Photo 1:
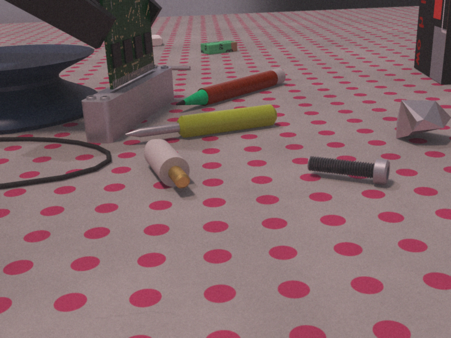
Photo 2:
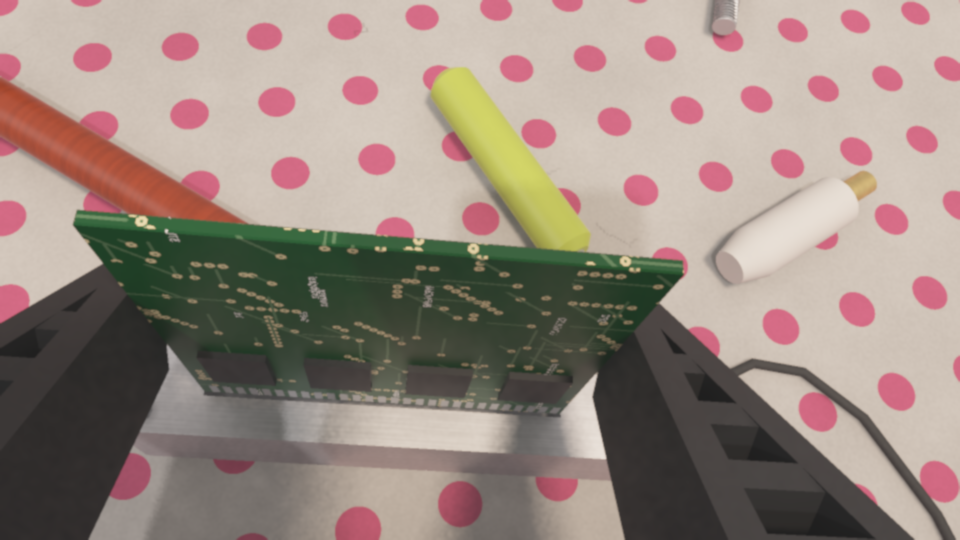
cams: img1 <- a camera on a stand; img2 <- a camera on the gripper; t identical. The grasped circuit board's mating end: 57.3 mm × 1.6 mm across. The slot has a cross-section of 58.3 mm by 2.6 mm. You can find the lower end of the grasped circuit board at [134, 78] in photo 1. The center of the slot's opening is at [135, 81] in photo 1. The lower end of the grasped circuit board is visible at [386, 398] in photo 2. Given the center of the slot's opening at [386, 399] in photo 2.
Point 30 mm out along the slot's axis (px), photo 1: [129, 24]
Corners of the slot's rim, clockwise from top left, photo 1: [109, 92], [152, 71], [156, 71], [114, 92]
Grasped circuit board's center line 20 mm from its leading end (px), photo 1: [130, 40]
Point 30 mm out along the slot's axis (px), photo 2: [387, 338]
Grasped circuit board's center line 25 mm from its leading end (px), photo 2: [387, 350]
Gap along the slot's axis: 1.6 mm
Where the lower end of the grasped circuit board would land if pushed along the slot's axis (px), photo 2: [386, 400]
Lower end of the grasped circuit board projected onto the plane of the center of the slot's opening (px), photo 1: [134, 81]
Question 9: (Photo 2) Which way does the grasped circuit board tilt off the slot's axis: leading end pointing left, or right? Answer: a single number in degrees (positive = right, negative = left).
0
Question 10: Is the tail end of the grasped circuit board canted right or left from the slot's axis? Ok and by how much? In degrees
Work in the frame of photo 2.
0°
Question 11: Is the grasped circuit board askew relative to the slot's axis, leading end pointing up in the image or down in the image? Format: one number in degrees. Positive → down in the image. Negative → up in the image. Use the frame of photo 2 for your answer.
0
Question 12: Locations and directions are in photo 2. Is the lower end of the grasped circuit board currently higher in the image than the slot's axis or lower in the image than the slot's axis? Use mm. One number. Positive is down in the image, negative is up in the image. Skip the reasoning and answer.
0.3
